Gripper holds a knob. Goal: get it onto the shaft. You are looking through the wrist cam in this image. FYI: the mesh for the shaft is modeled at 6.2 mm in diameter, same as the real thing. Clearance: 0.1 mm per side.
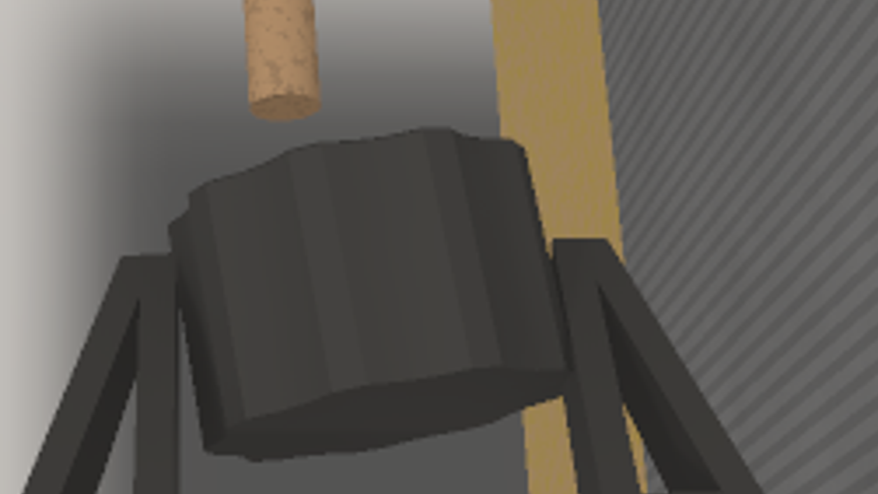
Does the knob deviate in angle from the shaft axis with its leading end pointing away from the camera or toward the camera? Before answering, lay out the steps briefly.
If it were straight, the knob would be seen about 70° from end-on
It's seen about 74° from end-on
Its rear end leans 74 - 70 = 4° away from the camera, so its leading end points toward the camera
Answer: toward

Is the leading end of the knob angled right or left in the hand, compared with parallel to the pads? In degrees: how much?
8 deg left

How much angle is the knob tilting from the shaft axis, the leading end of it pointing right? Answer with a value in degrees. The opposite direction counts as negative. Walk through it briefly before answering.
Leading end at (348, 192)
10 mm back along its center line: (370, 307)
If it were straight, that would be at (356, 307)
The difference has a component of 13.6 px right
At about 12.17 px/mm, that's 13.6 / 12.17 = 1.1 mm
Its rear end leans asin(1.1 / 10) = 6° that way, so its leading end points left
Answer: -6

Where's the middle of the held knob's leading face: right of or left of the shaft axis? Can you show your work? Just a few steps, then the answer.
Leading end at (348, 192), shaft at (285, 107)
Gap along the axis ≈ 8.6 mm
Pushed straight on, it lands at (340, 97)
Its miss has a component of 56.0 px right
Scale that way ≈ 11.66 px/mm
Offset = 56.0 / 11.66 = 4.8 mm
Answer: right

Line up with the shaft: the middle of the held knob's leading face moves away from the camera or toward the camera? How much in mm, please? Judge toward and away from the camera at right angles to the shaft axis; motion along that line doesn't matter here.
1.3 mm away
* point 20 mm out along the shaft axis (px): (300, 332)
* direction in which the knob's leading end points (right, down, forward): [-0.17, -0.94, 0.31]
